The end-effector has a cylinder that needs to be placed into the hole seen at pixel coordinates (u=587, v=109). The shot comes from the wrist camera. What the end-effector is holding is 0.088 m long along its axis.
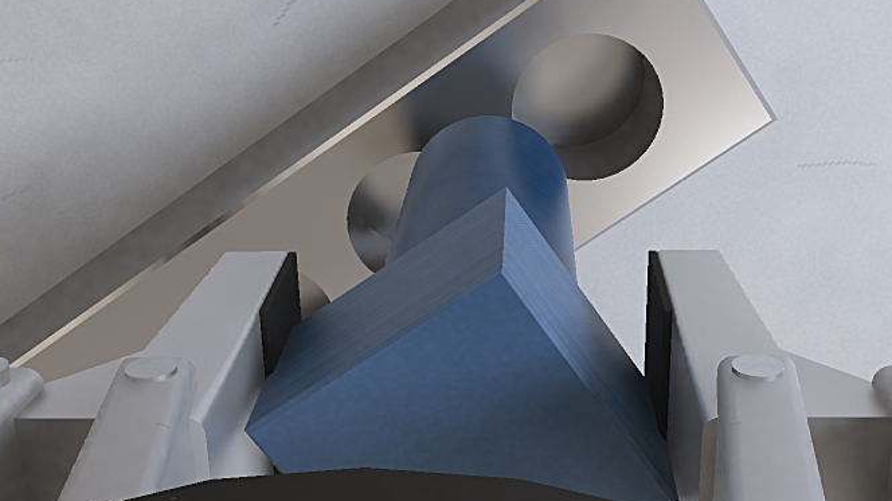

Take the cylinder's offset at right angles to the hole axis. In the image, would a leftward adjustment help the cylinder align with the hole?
No
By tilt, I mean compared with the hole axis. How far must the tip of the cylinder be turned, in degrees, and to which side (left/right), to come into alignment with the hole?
4 degrees, left
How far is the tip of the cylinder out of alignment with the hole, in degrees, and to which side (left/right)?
4 degrees, right
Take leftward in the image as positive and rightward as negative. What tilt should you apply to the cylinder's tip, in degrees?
4°
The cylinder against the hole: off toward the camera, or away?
away
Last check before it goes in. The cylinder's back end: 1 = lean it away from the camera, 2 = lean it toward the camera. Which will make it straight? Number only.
1
